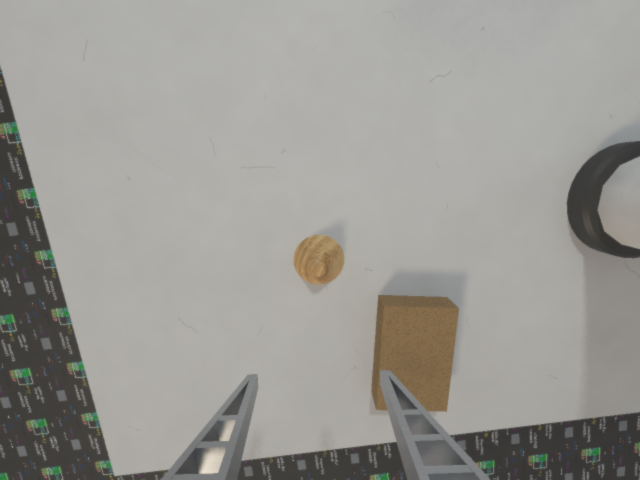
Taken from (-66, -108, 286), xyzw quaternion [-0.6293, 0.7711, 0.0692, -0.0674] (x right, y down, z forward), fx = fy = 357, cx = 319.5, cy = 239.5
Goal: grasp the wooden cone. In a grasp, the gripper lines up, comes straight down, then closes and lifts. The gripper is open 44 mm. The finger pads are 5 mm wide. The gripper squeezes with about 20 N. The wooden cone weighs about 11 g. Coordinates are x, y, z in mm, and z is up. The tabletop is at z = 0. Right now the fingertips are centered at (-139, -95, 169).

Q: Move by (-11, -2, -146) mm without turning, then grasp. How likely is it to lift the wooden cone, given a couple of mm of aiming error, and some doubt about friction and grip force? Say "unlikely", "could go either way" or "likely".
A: unlikely

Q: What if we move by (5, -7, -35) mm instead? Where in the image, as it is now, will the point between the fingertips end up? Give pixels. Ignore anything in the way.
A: (331, 321)

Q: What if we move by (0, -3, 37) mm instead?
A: (333, 457)

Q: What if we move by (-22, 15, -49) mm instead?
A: (297, 368)
